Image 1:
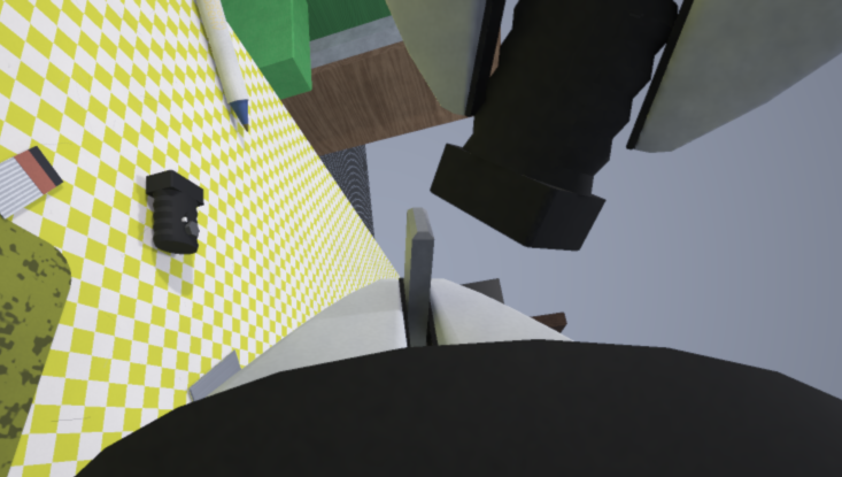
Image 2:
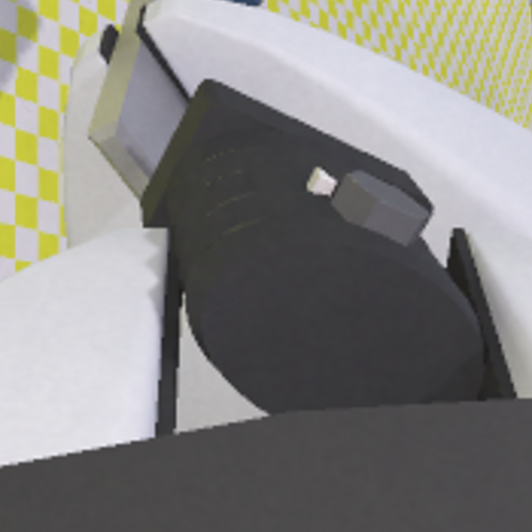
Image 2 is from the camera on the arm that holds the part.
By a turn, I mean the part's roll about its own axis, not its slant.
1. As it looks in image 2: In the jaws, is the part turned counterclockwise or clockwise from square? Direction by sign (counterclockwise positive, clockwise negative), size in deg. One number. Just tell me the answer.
-26
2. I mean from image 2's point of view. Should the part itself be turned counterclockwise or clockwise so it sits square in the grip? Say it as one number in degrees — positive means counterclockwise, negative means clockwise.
26
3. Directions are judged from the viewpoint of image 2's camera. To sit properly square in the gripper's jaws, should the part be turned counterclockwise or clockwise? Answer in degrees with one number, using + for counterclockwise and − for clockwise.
26
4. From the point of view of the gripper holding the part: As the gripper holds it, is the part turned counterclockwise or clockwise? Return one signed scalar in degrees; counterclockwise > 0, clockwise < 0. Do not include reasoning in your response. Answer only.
-26
